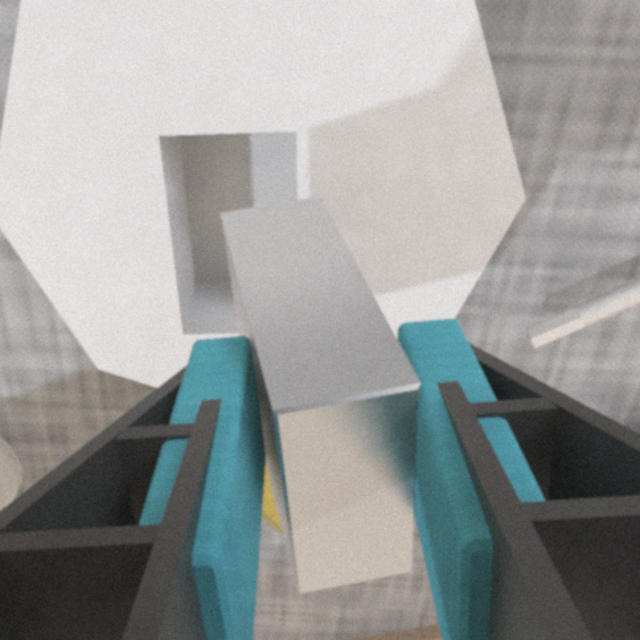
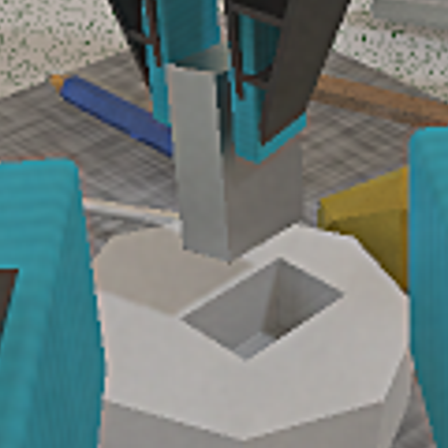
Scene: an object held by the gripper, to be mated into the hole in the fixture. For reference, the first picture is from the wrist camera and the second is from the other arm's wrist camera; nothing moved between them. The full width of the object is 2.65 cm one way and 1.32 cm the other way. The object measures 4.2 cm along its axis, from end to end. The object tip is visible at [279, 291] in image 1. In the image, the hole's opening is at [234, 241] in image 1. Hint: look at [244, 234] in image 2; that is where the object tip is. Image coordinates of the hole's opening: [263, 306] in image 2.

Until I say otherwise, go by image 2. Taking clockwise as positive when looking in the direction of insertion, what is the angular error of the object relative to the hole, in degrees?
-4°
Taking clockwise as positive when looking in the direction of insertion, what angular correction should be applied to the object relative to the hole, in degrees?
4°
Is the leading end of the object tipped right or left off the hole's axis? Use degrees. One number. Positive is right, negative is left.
6
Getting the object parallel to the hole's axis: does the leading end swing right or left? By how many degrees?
left, 6°
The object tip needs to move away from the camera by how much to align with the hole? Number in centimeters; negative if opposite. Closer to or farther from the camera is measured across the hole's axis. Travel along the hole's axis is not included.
-0.6
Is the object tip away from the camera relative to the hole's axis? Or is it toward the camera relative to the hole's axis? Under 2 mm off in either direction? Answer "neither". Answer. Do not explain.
away
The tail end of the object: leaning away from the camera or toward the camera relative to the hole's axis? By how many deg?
away, 10°
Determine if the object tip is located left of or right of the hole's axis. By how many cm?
left, 0.5 cm
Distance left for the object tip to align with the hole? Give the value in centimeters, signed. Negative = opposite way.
-0.5
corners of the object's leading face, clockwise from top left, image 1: [219, 211], [319, 194], [329, 358], [245, 373]
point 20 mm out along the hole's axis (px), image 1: [224, 300]
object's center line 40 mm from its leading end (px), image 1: [348, 490]
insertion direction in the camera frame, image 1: [0.04, -0.59, 0.81]
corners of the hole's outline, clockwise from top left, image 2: [179, 319], [279, 257], [346, 294], [246, 360]
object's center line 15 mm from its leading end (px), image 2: [240, 171]
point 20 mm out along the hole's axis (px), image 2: [267, 233]
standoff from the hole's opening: 1.6 cm
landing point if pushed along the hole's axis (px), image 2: [242, 290]
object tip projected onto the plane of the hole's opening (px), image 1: [281, 246]
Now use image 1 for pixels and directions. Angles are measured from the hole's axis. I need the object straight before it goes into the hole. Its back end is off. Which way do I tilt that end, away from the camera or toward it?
Toward the camera.
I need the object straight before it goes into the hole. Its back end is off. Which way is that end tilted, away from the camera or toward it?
Away from the camera.
